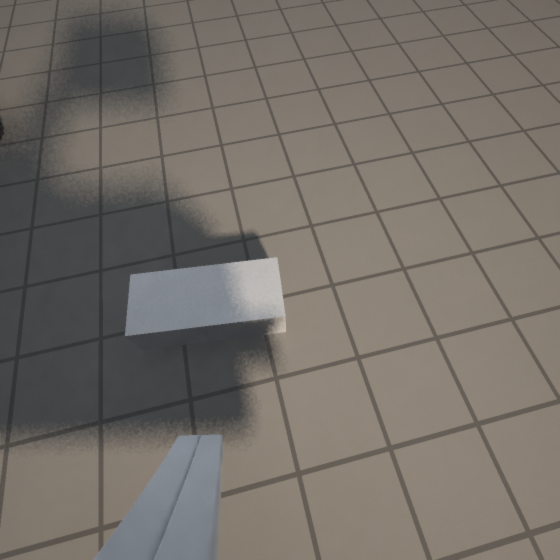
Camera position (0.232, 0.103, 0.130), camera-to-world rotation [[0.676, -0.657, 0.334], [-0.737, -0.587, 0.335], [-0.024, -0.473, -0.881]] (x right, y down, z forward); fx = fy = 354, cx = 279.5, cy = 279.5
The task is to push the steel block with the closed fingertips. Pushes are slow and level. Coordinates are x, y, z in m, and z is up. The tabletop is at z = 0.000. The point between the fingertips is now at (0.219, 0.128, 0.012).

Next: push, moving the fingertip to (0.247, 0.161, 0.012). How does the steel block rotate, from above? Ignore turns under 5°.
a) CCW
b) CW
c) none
b

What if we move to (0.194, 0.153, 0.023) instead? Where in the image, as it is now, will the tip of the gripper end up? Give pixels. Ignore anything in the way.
(62, 444)

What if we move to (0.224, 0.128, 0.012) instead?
(211, 430)

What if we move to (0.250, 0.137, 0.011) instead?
(249, 349)

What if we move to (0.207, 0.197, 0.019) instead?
(37, 320)
